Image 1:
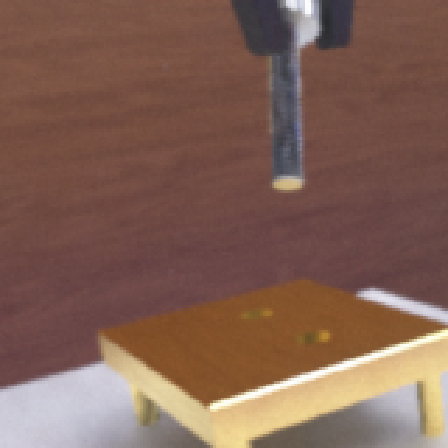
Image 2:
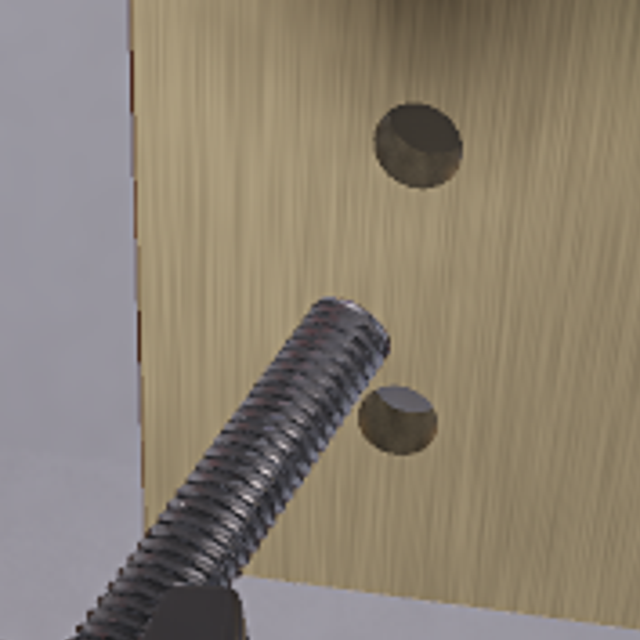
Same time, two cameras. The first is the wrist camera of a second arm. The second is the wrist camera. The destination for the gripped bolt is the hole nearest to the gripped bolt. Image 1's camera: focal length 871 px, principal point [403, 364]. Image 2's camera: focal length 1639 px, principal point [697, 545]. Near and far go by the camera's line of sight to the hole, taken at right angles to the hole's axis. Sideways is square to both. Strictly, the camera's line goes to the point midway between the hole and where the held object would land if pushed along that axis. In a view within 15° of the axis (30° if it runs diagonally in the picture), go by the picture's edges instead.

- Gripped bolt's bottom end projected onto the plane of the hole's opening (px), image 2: [420, 157]
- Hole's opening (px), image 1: [312, 337]
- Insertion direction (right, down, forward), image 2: [0.01, -0.57, 0.82]
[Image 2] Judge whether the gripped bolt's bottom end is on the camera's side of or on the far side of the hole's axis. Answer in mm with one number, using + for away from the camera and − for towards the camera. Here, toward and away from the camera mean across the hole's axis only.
+1
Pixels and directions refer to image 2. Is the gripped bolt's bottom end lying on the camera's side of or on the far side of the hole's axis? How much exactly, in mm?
Far side, 1 mm
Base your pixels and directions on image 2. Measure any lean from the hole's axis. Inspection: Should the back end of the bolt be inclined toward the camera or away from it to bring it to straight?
The back end should be inclined 27° toward the camera.
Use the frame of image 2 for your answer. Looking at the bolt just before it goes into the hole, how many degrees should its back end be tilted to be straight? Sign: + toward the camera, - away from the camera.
+27°
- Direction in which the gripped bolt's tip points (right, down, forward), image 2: [0.37, -0.76, 0.53]
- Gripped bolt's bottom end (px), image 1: [287, 184]
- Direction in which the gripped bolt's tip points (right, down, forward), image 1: [0.05, 0.99, -0.16]
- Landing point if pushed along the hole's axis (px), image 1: [309, 337]
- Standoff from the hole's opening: 30 mm
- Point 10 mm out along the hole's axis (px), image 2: [398, 195]
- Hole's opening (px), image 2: [418, 146]
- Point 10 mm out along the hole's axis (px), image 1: [305, 288]
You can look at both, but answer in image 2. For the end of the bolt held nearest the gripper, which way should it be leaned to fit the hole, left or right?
right
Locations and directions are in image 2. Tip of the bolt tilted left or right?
Right
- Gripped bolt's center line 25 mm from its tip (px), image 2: [141, 628]
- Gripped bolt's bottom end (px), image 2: [353, 327]
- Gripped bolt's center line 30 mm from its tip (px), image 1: [283, 35]
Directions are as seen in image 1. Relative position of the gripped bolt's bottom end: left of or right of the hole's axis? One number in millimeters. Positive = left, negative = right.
+1
